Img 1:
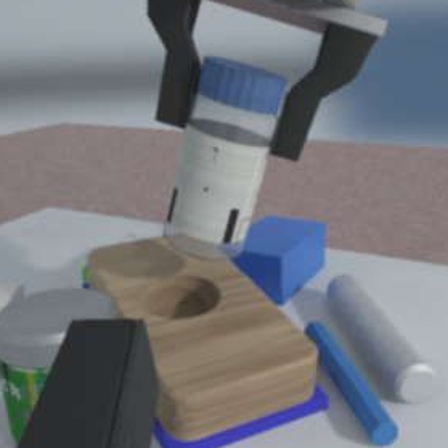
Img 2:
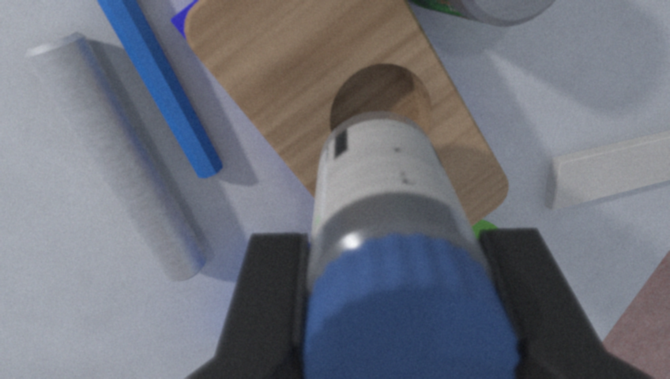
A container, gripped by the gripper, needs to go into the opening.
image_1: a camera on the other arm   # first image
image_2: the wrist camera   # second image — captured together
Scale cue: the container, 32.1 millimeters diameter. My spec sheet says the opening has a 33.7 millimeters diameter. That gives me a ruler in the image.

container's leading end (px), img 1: (201, 244)
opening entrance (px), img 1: (179, 295)
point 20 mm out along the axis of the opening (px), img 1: (178, 251)
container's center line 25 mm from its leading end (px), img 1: (216, 186)
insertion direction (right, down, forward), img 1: [-0.04, 0.88, 0.47]
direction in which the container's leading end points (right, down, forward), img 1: [-0.27, 0.89, 0.37]
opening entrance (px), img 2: (382, 118)
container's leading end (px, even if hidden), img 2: (376, 163)
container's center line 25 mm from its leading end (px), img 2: (384, 209)
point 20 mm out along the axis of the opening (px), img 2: (403, 133)
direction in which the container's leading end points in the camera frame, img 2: [0.01, -0.47, 0.88]
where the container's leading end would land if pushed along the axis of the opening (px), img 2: (359, 145)
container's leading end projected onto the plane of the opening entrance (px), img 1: (201, 286)

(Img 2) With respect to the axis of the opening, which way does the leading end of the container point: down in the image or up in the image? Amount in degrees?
up, 6°

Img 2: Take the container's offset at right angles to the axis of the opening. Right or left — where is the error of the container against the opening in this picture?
Left

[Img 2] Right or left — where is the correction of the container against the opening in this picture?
Right

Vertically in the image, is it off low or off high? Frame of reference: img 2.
Low

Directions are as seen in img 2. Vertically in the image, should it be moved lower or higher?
Higher

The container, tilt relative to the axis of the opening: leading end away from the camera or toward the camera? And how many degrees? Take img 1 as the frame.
toward, 4°

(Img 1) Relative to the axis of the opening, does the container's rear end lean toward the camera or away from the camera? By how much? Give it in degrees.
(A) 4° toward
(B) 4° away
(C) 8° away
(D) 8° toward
B
